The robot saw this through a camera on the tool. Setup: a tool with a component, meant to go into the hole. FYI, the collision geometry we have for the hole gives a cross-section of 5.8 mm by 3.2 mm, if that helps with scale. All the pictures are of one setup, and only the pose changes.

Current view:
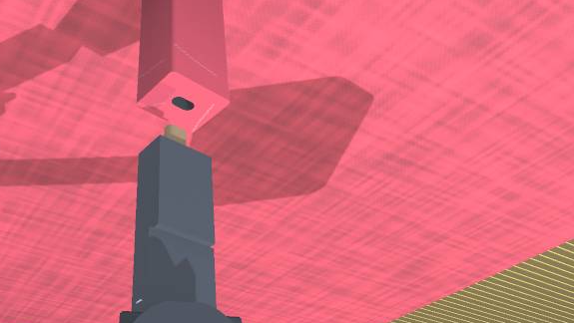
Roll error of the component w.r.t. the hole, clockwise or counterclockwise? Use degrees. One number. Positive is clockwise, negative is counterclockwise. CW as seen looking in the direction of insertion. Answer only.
-2
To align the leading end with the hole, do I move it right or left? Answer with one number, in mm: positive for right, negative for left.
1.8
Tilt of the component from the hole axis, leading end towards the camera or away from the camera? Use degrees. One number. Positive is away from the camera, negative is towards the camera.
0
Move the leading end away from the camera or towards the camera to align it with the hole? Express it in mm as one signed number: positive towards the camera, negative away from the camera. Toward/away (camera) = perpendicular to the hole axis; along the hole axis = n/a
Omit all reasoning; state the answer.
0.0
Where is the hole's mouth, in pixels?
(183,103)
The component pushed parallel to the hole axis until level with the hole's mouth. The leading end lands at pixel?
(175,103)

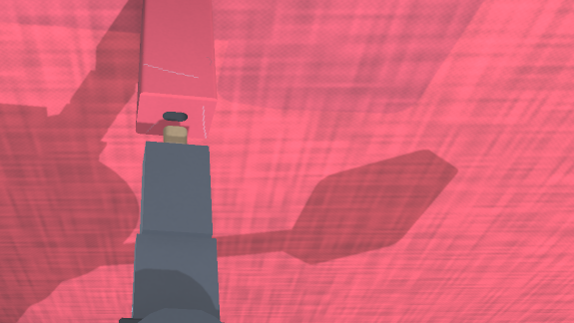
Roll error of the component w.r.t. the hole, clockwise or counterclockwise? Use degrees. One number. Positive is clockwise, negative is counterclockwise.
0
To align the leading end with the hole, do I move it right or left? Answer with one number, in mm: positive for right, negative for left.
0.0
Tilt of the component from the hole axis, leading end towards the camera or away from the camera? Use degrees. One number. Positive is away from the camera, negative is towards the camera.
0
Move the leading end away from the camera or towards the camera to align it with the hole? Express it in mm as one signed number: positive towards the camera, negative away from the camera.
0.0
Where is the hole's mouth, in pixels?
(175,116)
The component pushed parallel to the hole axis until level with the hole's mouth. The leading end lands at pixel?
(175,116)

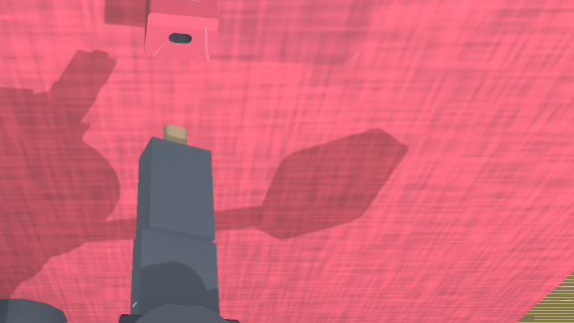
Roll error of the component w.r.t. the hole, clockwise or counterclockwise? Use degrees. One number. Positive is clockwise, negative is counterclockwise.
15
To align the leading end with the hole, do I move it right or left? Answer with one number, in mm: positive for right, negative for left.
1.4
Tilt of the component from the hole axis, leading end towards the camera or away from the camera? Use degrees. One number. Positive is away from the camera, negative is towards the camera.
0
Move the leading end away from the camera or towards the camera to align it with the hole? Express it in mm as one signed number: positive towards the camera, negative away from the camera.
1.7
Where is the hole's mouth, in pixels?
(180,38)
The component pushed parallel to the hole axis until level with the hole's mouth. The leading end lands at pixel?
(174,43)

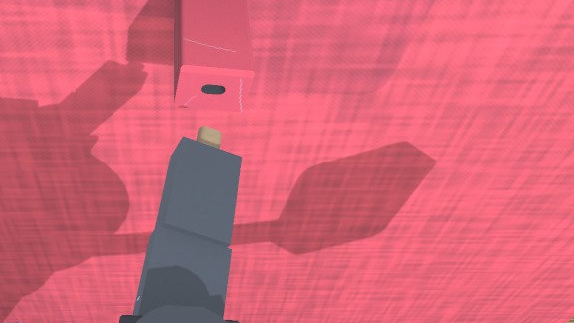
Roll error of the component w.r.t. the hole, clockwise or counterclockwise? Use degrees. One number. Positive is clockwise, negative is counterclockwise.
12
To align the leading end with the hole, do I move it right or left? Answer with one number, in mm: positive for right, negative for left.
1.2
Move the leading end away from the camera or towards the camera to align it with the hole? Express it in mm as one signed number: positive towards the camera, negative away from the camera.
-0.5
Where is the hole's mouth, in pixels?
(213,89)
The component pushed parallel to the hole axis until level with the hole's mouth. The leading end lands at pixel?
(207,88)

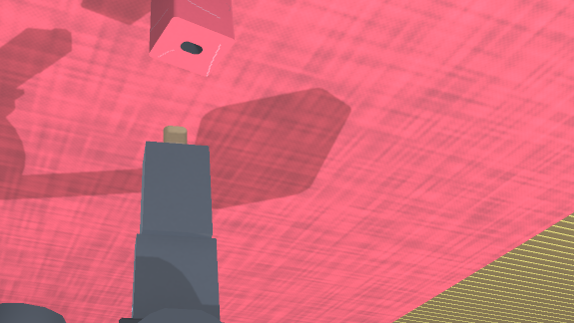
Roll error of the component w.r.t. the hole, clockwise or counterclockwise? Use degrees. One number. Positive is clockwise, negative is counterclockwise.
-20
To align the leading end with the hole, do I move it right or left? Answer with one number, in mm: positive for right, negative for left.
4.0
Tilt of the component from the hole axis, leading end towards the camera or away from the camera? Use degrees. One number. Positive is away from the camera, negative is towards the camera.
0
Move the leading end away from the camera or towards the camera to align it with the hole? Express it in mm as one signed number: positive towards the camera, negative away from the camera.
1.0
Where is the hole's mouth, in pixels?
(191,48)
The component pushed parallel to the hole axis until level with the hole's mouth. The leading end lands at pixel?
(175,51)

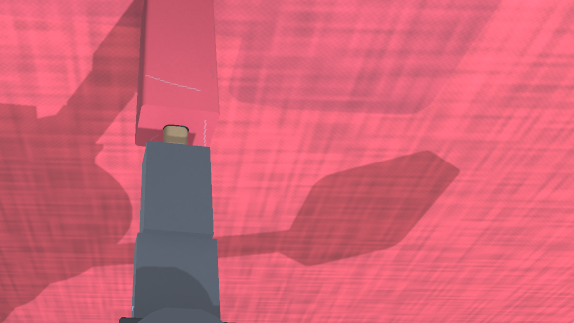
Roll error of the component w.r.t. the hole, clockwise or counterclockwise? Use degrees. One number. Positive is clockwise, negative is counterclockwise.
0
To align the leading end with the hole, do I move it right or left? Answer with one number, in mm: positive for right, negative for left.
0.1
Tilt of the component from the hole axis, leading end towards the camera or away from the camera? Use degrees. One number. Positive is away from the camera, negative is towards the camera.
0
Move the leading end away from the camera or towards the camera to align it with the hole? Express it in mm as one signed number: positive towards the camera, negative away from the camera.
0.0
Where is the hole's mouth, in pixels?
(175,129)
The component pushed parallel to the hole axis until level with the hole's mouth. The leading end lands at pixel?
(175,129)

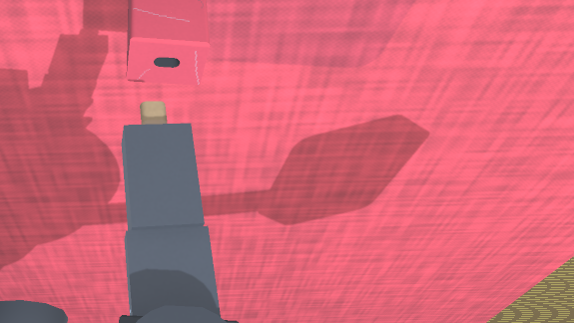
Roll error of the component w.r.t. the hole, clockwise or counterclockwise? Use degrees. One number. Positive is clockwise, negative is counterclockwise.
0
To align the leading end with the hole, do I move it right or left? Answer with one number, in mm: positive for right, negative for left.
3.2
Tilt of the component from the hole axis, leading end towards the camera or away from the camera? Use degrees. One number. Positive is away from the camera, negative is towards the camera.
-7
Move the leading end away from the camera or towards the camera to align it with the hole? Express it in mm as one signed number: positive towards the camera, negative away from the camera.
-0.4
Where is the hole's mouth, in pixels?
(166,62)
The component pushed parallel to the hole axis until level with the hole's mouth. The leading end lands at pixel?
(152,61)

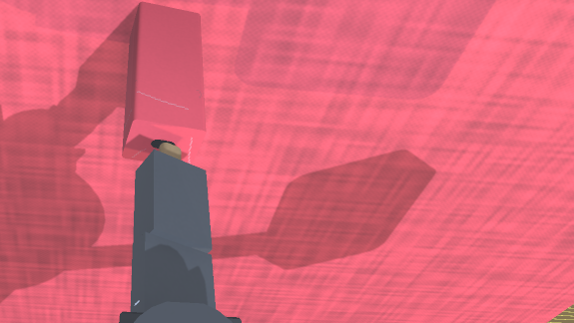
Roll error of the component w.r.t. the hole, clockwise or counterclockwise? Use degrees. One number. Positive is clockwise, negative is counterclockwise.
17
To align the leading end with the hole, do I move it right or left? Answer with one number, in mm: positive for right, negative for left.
-1.6
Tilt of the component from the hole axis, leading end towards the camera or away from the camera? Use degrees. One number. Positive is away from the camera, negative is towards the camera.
5
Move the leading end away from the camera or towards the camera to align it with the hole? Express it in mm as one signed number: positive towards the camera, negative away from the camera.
-0.8
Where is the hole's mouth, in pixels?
(163,144)
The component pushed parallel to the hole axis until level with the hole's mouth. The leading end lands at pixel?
(170,142)
